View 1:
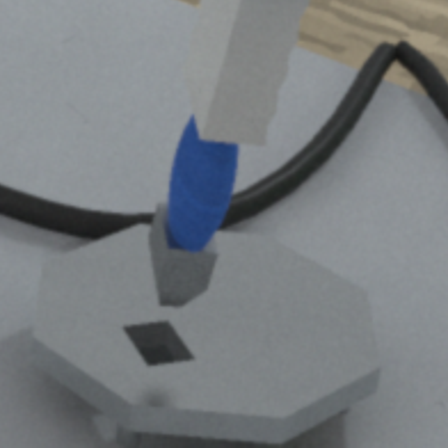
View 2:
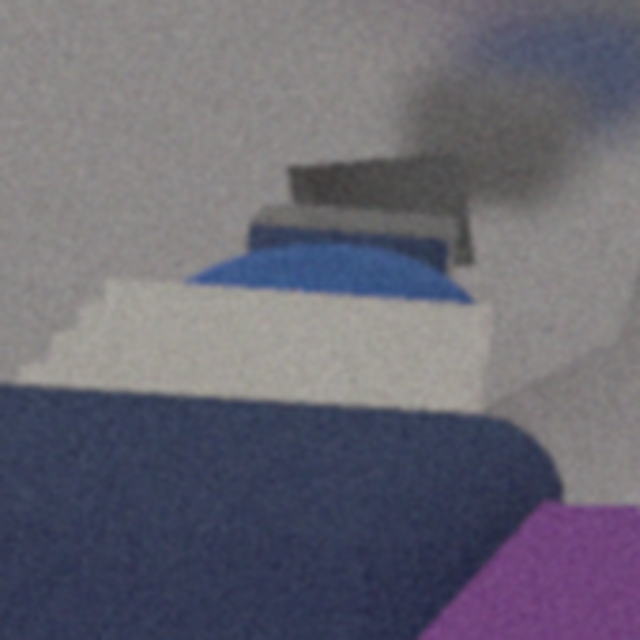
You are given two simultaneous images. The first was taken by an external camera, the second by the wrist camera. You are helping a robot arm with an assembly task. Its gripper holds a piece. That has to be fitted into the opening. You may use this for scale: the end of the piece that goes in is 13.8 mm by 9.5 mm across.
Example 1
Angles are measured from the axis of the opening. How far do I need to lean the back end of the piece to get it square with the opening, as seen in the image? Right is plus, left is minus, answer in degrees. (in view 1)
-8.0°
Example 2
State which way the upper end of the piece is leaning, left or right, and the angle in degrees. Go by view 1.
Right, 8.0 degrees
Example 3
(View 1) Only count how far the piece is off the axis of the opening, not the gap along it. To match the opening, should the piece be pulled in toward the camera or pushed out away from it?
Pushed out
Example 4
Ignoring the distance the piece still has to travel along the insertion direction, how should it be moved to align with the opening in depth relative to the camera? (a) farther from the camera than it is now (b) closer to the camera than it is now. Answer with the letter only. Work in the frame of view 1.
a
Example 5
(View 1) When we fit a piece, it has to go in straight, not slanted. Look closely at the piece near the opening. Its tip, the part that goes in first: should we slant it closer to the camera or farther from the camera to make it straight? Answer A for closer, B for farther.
A
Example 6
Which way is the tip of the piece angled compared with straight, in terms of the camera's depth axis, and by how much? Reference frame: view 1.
Away from the camera, 7.4°
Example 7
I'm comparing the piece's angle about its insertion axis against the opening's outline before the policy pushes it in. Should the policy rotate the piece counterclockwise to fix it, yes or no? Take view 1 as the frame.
Yes.
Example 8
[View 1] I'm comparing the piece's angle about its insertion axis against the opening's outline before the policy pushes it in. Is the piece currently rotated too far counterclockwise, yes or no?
No.
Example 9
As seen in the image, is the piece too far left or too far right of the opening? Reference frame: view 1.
Too far right
